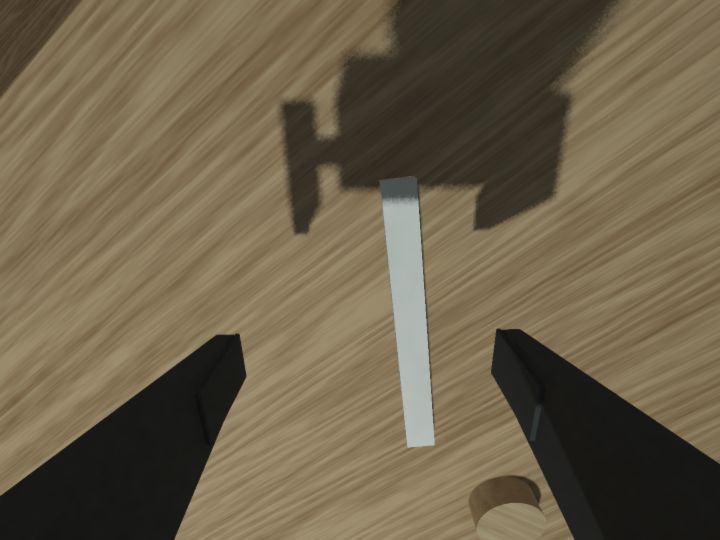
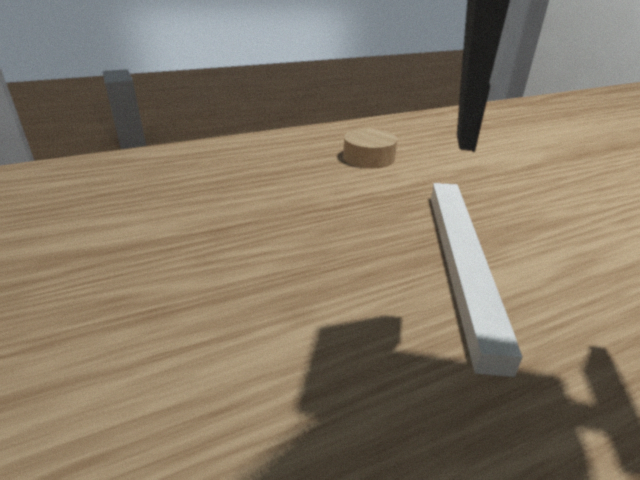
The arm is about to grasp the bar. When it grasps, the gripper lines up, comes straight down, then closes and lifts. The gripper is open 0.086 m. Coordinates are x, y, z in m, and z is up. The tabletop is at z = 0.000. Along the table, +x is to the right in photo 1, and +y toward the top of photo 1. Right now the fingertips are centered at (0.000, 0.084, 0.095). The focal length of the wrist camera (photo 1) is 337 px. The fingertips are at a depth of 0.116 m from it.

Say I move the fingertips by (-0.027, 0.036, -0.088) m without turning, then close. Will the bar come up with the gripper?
No.

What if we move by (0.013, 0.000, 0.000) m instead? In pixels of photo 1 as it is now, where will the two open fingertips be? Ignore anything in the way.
(281, 355) and (531, 351)

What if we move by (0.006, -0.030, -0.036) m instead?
(288, 365) and (469, 362)

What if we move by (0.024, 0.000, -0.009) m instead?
(316, 341) and (549, 337)

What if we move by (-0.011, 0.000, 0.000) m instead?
(211, 355) and (459, 350)
